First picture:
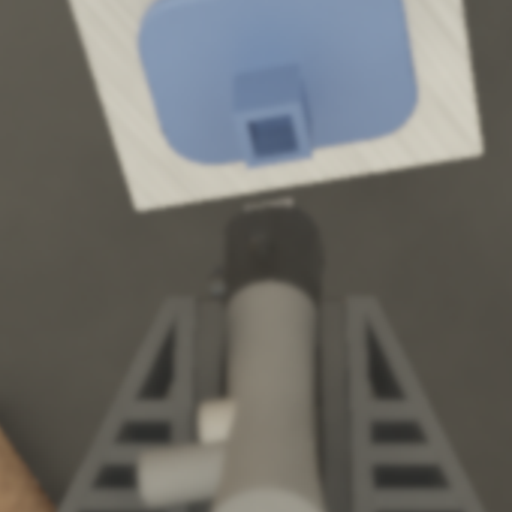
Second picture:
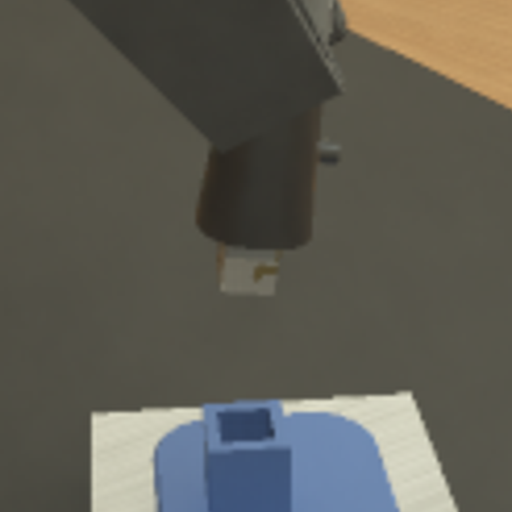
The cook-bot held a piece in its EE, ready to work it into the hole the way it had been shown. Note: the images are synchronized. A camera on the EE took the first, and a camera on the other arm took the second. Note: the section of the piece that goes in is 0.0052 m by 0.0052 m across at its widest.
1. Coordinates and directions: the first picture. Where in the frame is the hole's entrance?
(273, 136)
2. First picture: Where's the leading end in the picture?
(273, 222)
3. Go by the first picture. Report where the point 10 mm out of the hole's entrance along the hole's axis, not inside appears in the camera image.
(273, 184)
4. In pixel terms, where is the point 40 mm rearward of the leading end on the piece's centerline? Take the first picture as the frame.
(269, 464)
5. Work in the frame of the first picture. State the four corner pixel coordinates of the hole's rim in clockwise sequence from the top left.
(246, 121), (291, 113), (299, 151), (255, 158)
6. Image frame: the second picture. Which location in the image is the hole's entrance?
(245, 425)
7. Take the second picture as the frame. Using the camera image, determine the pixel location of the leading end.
(244, 280)
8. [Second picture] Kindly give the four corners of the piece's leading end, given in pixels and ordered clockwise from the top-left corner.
(215, 266), (266, 269), (273, 296), (220, 292)
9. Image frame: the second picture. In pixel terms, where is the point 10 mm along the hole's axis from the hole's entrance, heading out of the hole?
(244, 342)
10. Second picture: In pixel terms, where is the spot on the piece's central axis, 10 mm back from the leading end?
(258, 189)
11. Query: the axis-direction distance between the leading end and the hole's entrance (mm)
17 mm
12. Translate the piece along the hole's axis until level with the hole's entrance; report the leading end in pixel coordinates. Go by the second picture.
(246, 425)
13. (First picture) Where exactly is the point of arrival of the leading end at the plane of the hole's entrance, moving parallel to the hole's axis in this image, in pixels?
(273, 136)
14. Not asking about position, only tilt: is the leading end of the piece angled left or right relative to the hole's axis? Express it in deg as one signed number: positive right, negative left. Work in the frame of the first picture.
0.5
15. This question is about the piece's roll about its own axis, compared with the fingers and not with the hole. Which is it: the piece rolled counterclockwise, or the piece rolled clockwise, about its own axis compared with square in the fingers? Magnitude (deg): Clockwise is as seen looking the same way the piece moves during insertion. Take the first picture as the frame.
counterclockwise, 11.3 deg
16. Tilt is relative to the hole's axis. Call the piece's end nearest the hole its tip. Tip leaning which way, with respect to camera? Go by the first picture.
Away from the camera.
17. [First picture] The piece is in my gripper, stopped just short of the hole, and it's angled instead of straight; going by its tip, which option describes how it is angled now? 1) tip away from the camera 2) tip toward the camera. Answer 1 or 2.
1
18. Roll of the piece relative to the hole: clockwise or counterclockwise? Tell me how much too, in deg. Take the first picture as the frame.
0.0 deg
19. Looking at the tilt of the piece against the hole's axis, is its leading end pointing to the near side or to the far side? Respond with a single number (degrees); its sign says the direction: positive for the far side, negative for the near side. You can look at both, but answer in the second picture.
0.3
